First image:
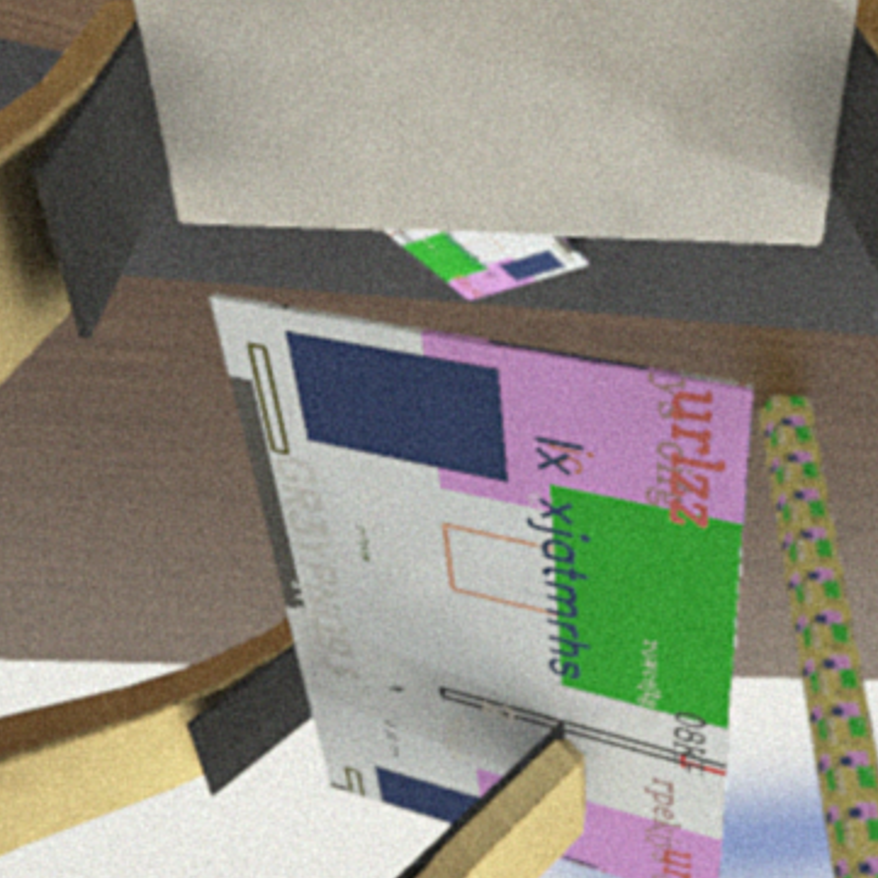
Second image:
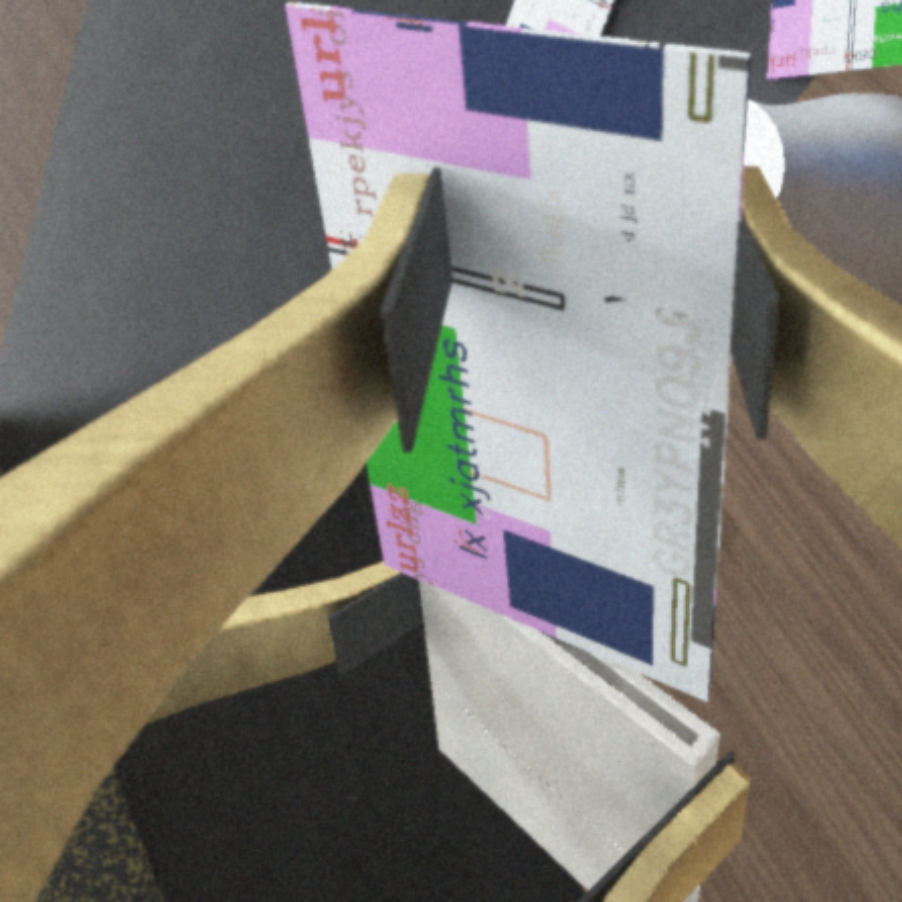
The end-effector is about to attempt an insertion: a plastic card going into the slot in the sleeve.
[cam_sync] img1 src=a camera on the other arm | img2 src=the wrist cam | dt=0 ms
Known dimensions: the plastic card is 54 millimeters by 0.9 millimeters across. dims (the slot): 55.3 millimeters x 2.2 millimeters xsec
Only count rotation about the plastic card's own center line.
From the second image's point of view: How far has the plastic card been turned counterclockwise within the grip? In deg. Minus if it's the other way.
-29

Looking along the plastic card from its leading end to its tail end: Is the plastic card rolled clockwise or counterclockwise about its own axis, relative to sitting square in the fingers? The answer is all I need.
Counterclockwise
